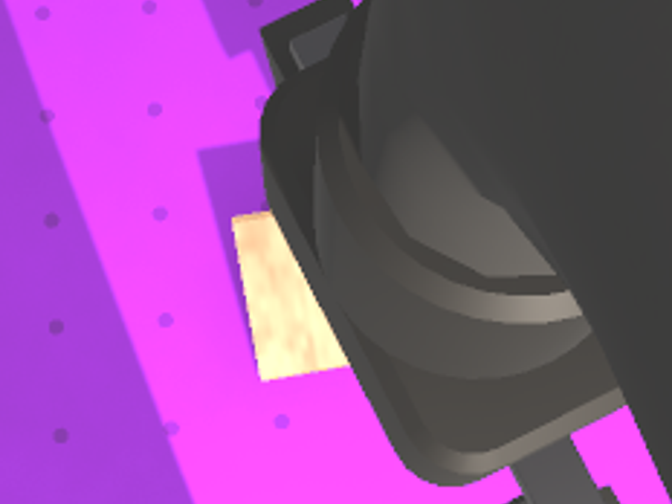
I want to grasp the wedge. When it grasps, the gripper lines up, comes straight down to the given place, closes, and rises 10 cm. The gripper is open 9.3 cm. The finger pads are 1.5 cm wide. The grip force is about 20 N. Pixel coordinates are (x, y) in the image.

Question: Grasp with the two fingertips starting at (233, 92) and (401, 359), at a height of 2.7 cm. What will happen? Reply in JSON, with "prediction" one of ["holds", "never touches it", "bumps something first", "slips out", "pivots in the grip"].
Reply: {"prediction": "never touches it"}
